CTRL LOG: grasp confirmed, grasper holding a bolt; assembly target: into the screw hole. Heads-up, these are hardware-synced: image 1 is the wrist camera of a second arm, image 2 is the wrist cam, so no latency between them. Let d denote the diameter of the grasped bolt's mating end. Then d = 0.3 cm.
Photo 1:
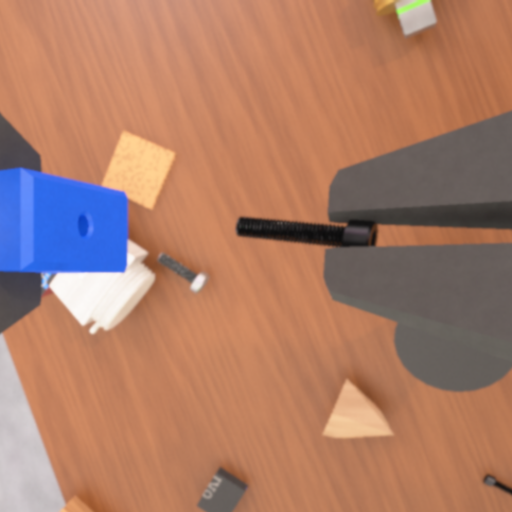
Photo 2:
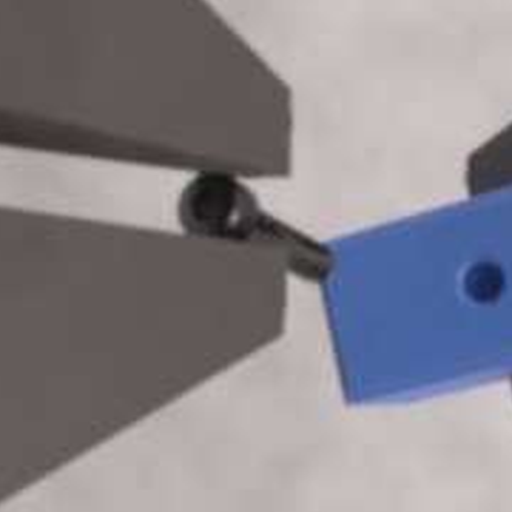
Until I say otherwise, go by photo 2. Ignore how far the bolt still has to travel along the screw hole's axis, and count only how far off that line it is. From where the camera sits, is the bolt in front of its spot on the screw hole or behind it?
behind
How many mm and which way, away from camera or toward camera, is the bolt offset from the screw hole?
4.1 mm away from the camera.
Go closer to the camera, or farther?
Closer.
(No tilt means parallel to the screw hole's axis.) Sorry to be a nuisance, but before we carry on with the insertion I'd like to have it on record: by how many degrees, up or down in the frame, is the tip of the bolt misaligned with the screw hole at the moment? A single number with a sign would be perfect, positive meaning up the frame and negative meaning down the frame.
-9°
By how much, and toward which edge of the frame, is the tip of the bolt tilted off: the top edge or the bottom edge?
9° toward the bottom edge
